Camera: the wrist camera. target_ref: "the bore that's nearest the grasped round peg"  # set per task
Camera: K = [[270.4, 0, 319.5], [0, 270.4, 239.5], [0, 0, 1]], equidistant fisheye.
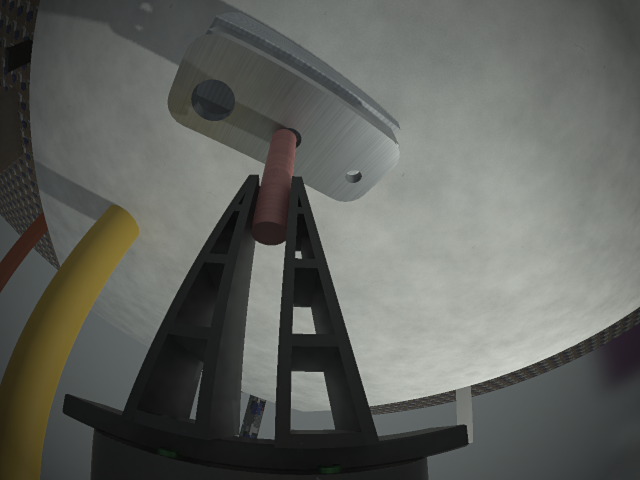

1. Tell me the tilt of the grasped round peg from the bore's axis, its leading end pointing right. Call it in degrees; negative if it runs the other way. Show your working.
Leading end at (283, 139)
50 mm back along its center line: (272, 209)
If it were straight, that would be at (272, 209)
The difference has a component of 0.0 px left
At about 2.72 px/mm, that's 0.0 / 2.72 = 0.0 mm
Its back end leans asin(0.0 / 50) = 0° that way
Answer: 0
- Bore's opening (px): (288, 139)
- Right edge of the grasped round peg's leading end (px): (296, 141)
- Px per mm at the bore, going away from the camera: 1.7
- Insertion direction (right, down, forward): [-0.02, -0.78, 0.63]
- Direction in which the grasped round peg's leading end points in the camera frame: [-0.02, -0.78, 0.63]
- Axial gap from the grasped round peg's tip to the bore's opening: 1.4 mm
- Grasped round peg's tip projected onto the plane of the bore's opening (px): (284, 138)
